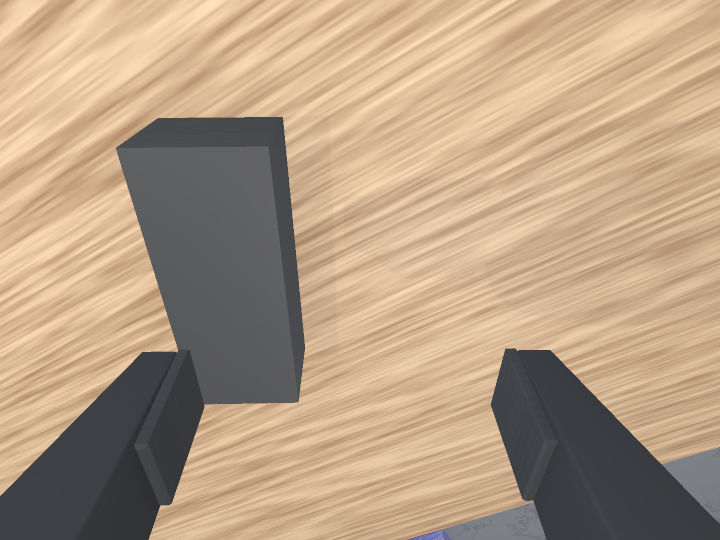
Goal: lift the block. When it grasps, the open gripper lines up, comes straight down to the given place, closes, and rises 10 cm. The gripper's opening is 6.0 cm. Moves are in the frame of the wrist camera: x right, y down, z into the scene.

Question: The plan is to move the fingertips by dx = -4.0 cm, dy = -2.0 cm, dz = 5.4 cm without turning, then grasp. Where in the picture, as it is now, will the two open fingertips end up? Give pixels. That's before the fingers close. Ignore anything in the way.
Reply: (135, 274) and (321, 274)

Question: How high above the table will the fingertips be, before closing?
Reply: 1.7 cm

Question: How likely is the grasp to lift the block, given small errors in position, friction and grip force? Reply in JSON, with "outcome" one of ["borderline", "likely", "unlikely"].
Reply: {"outcome": "likely"}

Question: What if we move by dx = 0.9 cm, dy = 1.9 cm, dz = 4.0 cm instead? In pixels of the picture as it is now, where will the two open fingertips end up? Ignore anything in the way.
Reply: (281, 410) and (487, 408)

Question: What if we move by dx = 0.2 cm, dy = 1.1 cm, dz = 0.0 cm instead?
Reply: (208, 433) and (506, 430)

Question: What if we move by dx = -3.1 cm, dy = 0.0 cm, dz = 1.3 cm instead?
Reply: (83, 364) and (345, 362)
